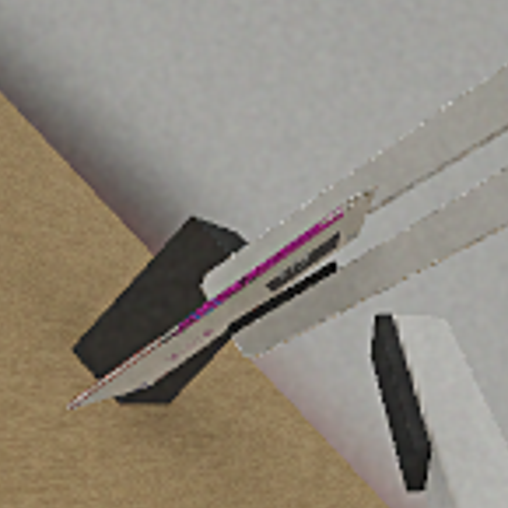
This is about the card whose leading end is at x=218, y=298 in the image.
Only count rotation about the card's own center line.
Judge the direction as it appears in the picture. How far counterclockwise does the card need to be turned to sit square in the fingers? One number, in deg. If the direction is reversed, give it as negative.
-4
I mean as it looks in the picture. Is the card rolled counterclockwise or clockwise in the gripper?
Counterclockwise
